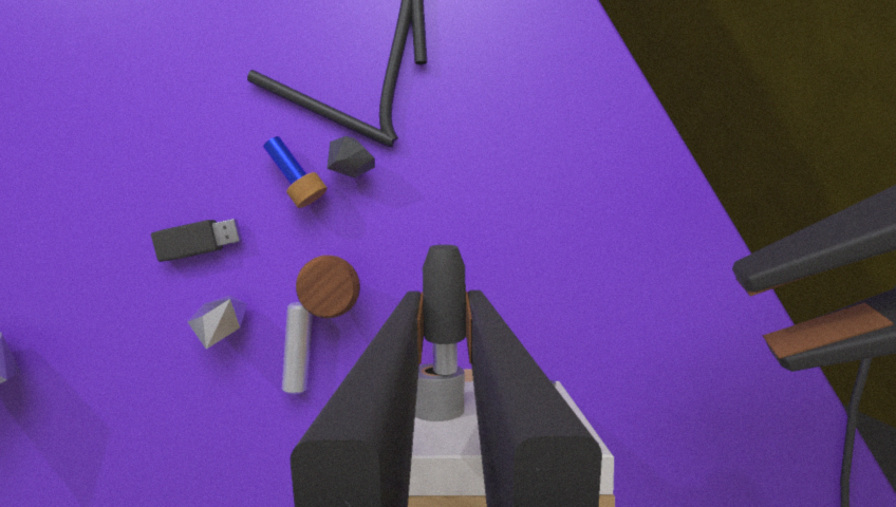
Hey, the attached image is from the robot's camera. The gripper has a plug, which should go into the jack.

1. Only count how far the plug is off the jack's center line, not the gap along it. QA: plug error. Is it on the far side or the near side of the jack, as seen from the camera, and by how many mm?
Near side, 3.9 mm
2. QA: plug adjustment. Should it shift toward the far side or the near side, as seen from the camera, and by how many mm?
Far side, 3.9 mm
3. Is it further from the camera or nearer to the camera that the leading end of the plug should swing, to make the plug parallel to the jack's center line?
nearer
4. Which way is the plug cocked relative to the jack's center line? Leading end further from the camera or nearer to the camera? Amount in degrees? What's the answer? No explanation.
further, 8 deg
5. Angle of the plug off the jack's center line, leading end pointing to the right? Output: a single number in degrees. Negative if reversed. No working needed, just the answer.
+1
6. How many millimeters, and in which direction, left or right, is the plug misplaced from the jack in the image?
2.9 mm, right
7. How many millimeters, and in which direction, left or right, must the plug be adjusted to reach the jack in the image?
2.9 mm, left
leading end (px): [445, 372]
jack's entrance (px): [437, 370]
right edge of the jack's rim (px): [450, 370]
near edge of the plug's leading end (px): [445, 376]
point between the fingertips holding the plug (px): [444, 310]
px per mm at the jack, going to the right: 2.7
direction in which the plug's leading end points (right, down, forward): [0.01, 0.97, 0.22]
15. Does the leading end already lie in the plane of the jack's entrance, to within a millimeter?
yes
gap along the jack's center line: 0.6 mm
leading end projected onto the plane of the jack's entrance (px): [445, 374]
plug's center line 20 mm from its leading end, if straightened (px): [445, 317]
